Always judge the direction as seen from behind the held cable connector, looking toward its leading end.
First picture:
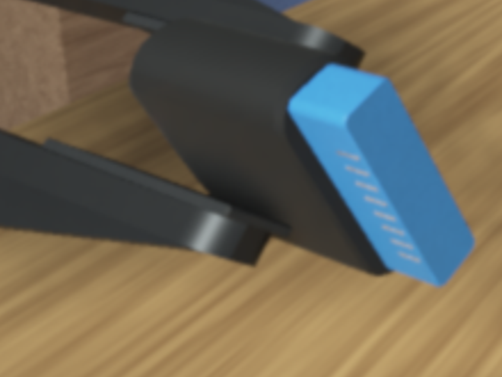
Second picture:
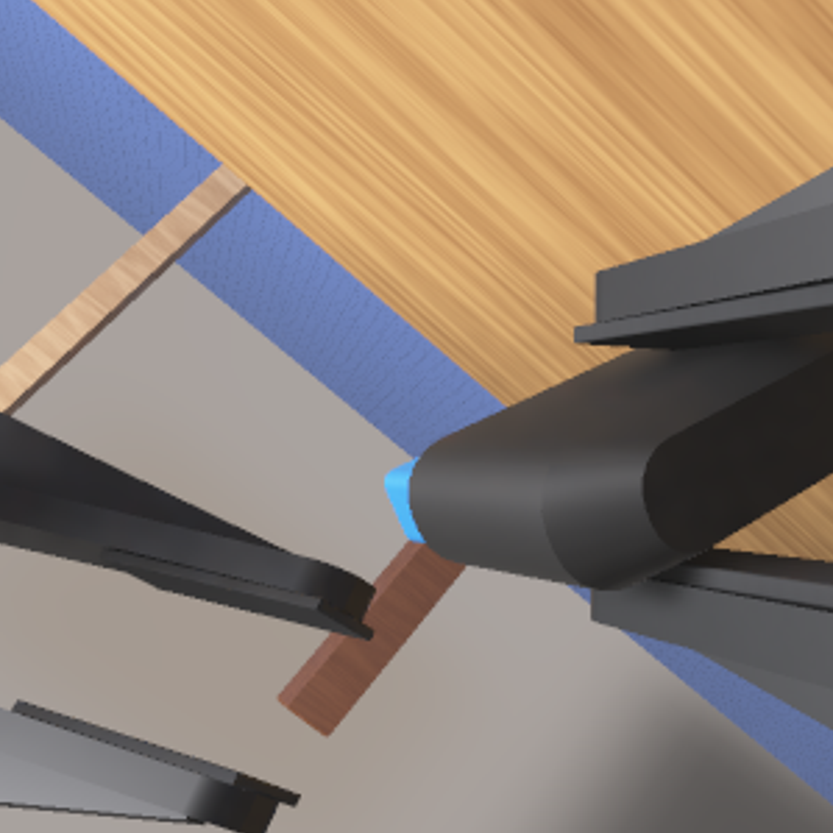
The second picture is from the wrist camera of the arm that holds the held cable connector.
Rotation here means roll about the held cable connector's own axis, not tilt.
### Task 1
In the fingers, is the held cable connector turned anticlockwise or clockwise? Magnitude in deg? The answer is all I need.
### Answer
25° anticlockwise
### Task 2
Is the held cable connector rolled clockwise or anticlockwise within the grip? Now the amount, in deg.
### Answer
25° anticlockwise
